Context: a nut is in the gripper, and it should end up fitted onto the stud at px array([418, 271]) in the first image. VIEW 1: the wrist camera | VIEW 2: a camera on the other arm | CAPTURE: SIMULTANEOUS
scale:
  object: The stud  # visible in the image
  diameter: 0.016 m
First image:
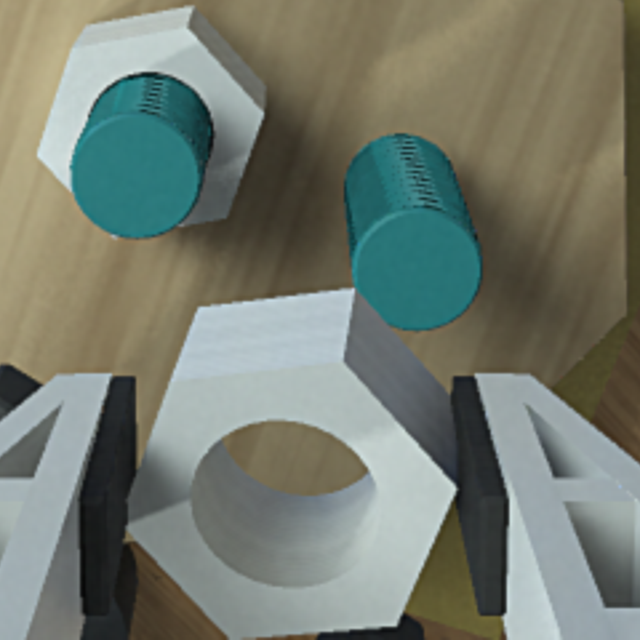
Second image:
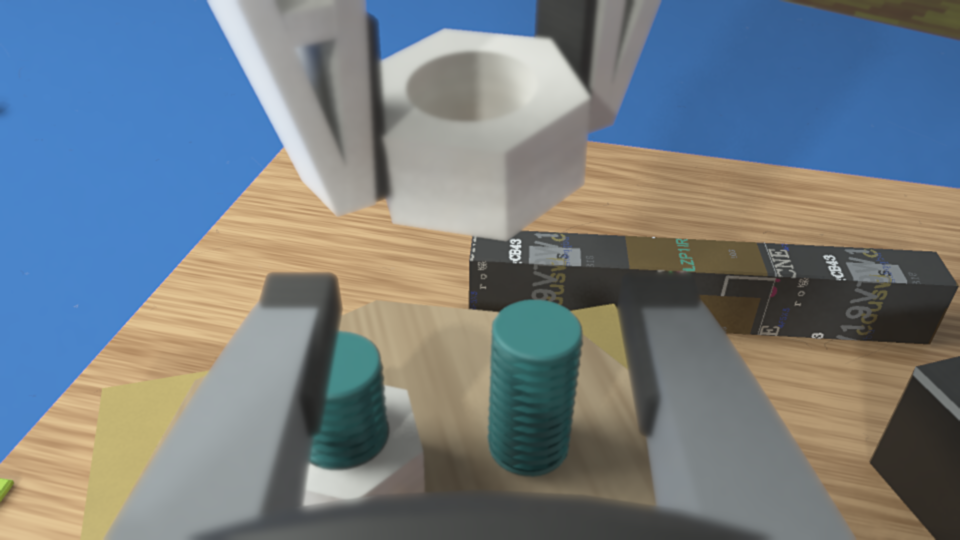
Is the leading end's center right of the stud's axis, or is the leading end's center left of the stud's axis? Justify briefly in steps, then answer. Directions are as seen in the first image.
Leading end at (302, 419), stud at (418, 271)
Gap along the axis ≈ 35.3 mm
Pushed straight on, it lands at (300, 276)
Its miss has a component of 117.2 px left
Scale that way ≈ 8.53 px/mm
Offset = 117.2 / 8.53 = 13.7 mm
Final answer: left
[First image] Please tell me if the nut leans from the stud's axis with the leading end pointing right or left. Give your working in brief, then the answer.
Leading end at (302, 419)
10 mm back along its center line: (289, 481)
If it were straight, that would be at (303, 474)
The difference has a component of 14.0 px left
At about 11.41 px/mm, that's 14.0 / 11.41 = 1.2 mm
Its back end leans asin(1.2 / 10) = 7° that way, so its leading end points right
Final answer: right
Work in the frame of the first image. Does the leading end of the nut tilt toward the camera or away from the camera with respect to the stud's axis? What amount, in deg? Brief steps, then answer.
Leading end at (302, 419)
10 mm back along its center line: (289, 481)
If it were straight, that would be at (303, 474)
The difference has a component of 6.0 px away from the camera
At about 10.49 px/mm, that's 6.0 / 10.49 = 0.6 mm
Its back end leans asin(0.6 / 10) = 3° that way, so its leading end points toward the camera
Final answer: toward, 3°
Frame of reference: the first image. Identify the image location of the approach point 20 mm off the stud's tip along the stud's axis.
(433, 344)
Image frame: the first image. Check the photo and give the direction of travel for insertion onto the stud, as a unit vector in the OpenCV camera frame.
[0.00, -0.20, 0.98]
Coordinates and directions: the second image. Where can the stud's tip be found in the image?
(537, 326)
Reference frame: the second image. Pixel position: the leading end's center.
(475, 171)
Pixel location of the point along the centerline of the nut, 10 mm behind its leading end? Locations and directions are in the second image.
(472, 109)
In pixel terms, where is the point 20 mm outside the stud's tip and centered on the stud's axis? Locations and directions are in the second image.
(545, 230)
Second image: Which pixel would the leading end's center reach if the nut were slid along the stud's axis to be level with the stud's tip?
(472, 359)
